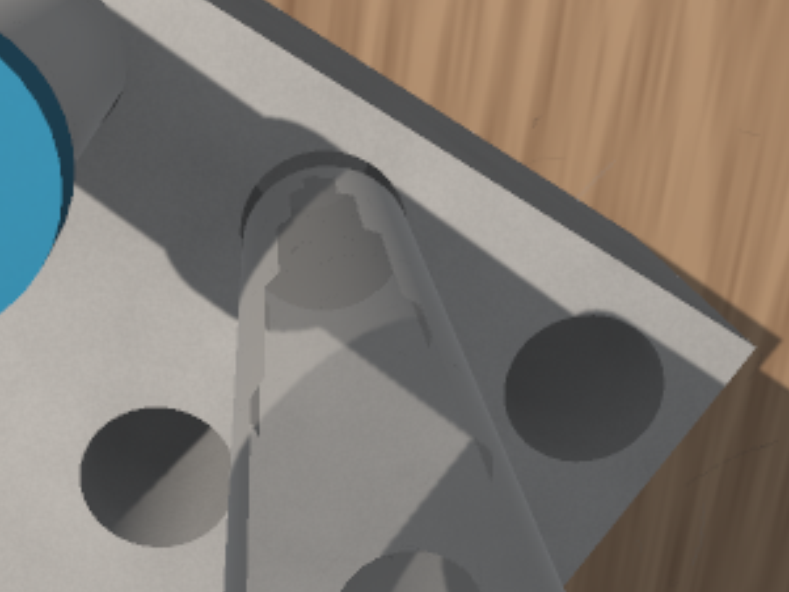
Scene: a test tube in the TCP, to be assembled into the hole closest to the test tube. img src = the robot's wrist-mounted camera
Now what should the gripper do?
It's lined up and straight, so slide it straight in.
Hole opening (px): [323, 232]
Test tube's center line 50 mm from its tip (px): [349, 378]
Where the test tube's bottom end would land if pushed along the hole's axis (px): [323, 233]
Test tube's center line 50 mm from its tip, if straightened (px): [352, 377]
